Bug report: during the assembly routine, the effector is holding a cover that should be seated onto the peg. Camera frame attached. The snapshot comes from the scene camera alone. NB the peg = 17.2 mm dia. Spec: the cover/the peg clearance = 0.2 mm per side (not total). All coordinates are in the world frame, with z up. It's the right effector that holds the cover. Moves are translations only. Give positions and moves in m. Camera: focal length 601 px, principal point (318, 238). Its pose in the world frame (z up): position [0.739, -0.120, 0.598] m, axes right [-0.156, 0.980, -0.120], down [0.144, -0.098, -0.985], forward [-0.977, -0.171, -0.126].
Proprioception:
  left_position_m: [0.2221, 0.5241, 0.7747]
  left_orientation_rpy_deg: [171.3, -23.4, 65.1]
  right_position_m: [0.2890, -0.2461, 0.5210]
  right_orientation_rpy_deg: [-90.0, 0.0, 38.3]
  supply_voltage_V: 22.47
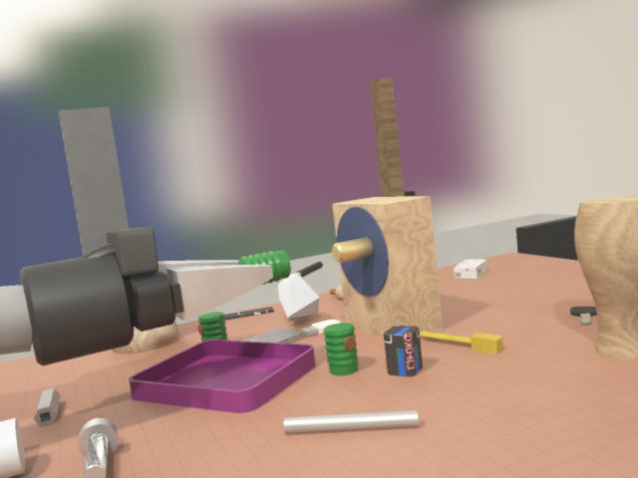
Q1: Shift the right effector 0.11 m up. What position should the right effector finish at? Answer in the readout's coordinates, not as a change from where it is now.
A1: [0.2890, -0.2461, 0.6310]
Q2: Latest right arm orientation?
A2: [-90.0, 0.0, 38.3]
